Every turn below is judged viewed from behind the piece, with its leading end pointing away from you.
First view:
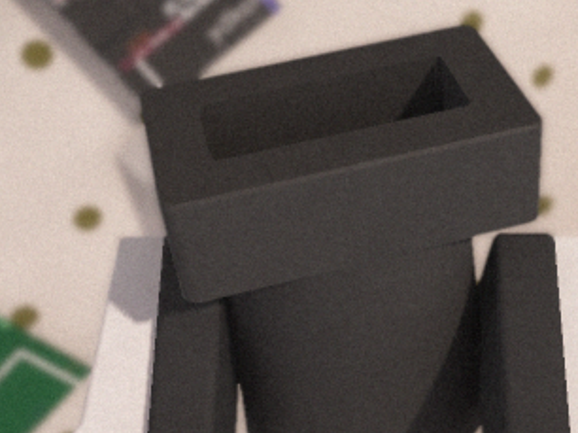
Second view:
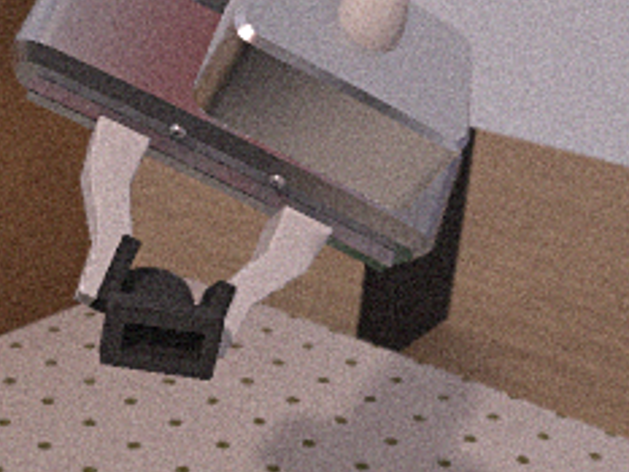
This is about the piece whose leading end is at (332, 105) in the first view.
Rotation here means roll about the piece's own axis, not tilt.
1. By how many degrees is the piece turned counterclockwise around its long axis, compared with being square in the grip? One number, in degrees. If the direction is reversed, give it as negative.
-15

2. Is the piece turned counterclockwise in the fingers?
no

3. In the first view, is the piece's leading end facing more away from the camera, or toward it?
toward
